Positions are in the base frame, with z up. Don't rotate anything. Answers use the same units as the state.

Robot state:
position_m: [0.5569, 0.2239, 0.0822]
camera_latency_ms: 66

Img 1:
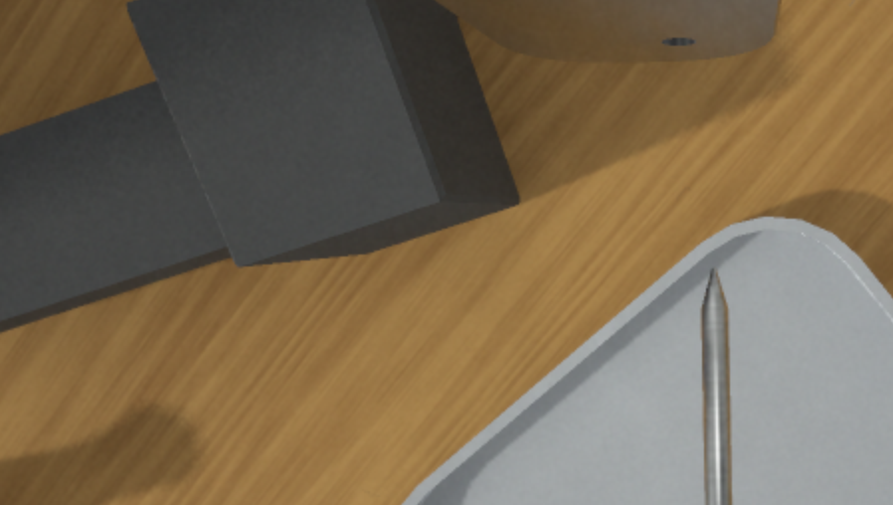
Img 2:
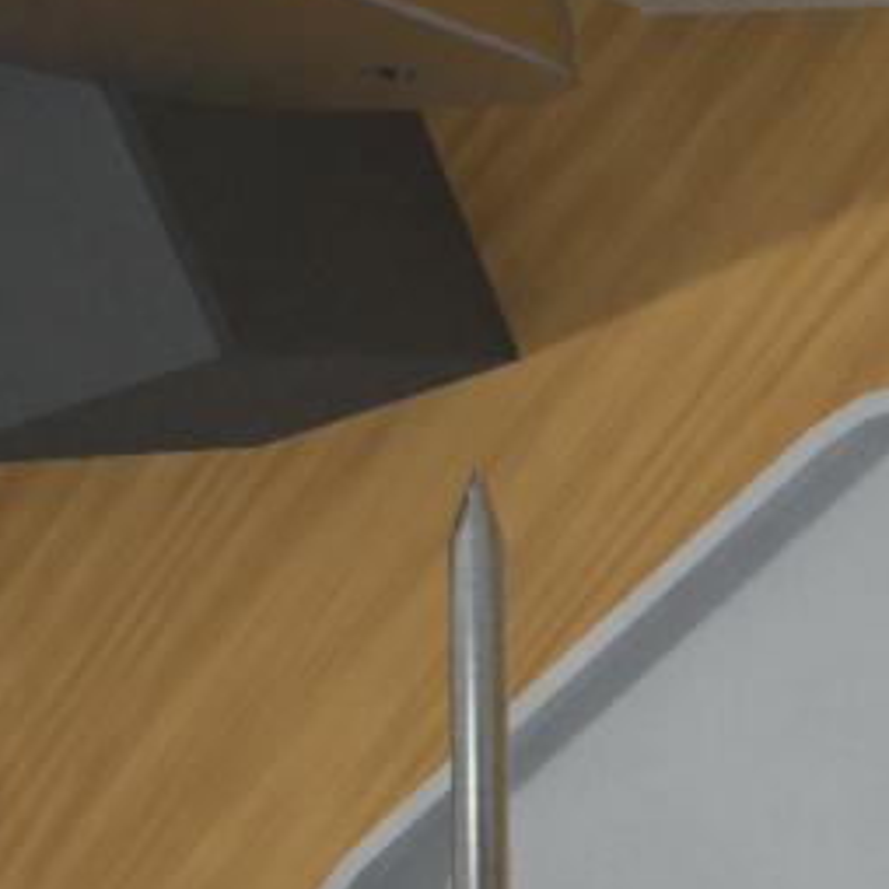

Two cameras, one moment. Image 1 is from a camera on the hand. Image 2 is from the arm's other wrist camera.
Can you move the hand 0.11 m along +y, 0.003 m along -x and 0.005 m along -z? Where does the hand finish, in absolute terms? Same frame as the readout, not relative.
[0.5539, 0.3339, 0.0772]

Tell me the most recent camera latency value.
66 ms
